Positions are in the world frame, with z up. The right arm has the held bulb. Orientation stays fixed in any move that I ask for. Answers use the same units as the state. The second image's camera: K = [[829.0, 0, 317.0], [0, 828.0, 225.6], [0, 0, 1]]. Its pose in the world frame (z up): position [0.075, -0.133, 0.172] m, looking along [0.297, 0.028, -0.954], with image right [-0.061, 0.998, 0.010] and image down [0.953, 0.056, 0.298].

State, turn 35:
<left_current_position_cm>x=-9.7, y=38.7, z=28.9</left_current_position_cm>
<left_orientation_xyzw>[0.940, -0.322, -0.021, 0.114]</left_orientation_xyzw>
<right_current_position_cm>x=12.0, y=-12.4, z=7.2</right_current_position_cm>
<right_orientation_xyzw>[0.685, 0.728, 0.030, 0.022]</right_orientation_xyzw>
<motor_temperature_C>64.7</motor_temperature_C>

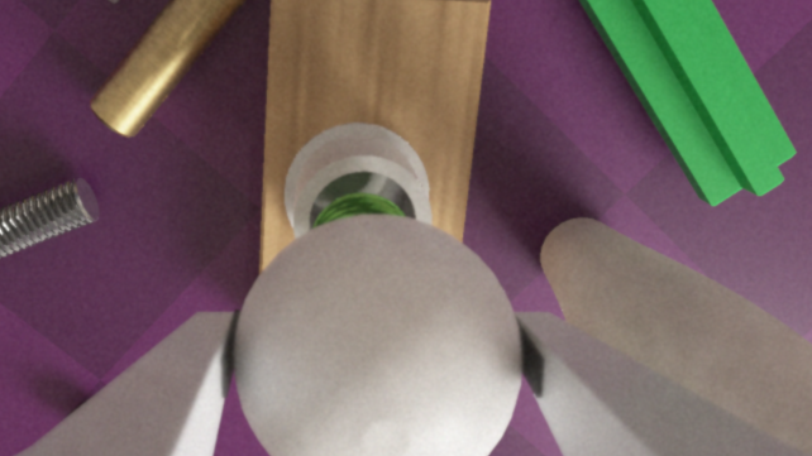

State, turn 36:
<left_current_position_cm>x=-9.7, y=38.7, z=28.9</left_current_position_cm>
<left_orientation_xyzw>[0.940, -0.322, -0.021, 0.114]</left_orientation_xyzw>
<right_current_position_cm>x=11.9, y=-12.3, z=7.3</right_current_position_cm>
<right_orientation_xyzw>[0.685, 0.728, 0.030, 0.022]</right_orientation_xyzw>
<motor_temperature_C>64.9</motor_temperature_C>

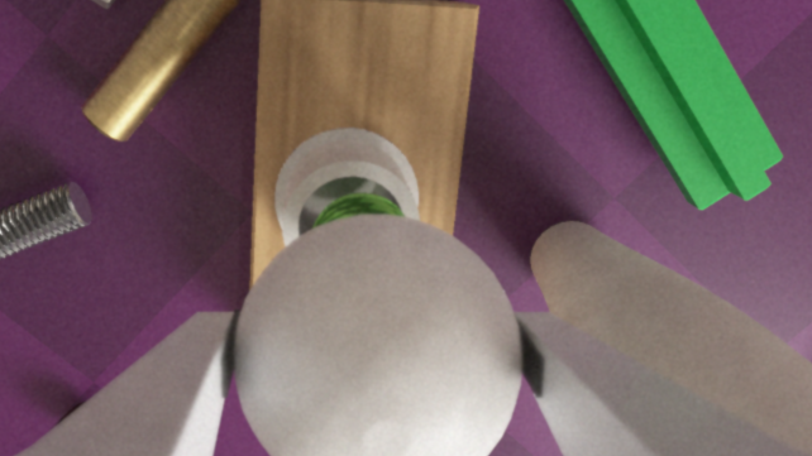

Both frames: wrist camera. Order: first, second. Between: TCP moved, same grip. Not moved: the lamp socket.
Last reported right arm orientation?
[0.685, 0.728, 0.030, 0.022]
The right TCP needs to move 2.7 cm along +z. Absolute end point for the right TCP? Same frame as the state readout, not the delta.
x=11.9, y=-12.3, z=10.0
